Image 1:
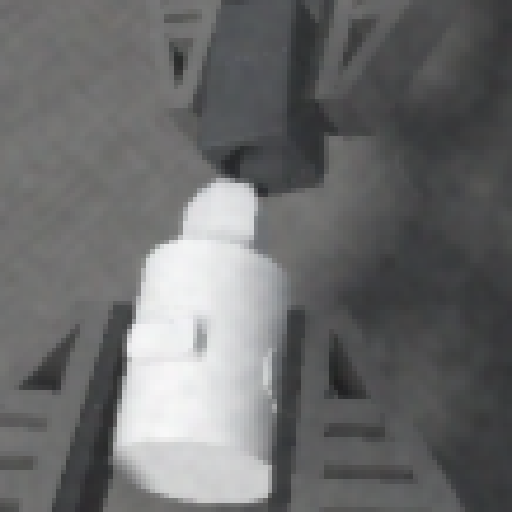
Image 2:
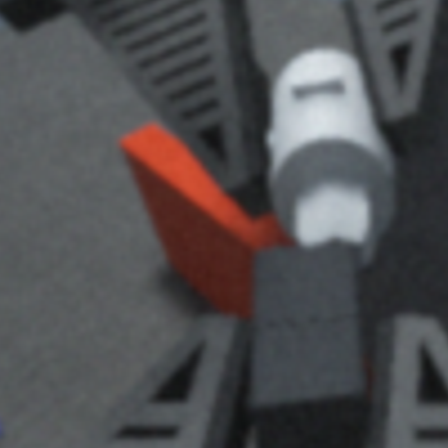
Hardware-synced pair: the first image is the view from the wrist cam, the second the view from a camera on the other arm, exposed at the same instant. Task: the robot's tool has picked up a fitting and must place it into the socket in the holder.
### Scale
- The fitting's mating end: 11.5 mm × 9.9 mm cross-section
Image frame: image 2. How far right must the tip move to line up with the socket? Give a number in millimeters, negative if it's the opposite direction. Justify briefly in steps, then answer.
Tip at [337, 258], socket at [308, 282]
Gap along the axis ≈ 3.8 mm
Pushed straight in, it lands at [339, 277]
Its miss has a component of 30.6 px right
Scale that way ≈ 7.42 px/mm
Offset = 30.6 / 7.42 = 4.1 mm
Final answer: -4.1

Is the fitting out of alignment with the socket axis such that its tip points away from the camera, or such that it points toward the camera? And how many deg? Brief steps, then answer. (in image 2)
Tip at [337, 258]
30 mm back along its center line: [330, 130]
If it were straight, that would be at [329, 129]
The difference has a component of 0.6 px away from the camera
At about 4.88 px/mm, that's 0.6 / 4.88 = 0.1 mm
Its back end leans asin(0.1 / 30) = 0° that way
Final answer: 0°

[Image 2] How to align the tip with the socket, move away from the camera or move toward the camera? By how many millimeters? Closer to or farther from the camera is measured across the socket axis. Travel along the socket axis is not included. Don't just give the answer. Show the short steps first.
Image 2: tip at [337, 258], socket at [308, 282]
Image 1: tip at [231, 196], socket at [261, 168]
Let g be the gap along the axis, d the offset away from image 2's camera, and s the offset to the right in image 2
s ≈ 4.1 mm
In image 2 it looks 3.0 mm out along the axis: 0.71 g - 0.71 d + 0.01 s = 3.0
In image 1 it looks 4.1 mm out along the axis: 0.85 g + 0.46 d + 0.28 s = 4.1
Solving: g = 3.7 mm, d = -0.5 mm
Final answer: Away, 0.5 mm

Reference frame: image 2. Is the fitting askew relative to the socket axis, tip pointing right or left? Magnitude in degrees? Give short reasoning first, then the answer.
Tip at [337, 258]
30 mm back along its center line: [330, 130]
If it were straight, that would be at [329, 129]
The difference has a component of 1.0 px right
At about 6.11 px/mm, that's 1.0 / 6.11 = 0.2 mm
Its back end leans asin(0.2 / 30) = 0° that way
Final answer: 0°
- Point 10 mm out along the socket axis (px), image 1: [255, 232]
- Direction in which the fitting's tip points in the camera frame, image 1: [0.03, -0.76, 0.65]
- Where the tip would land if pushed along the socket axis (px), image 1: [233, 172]
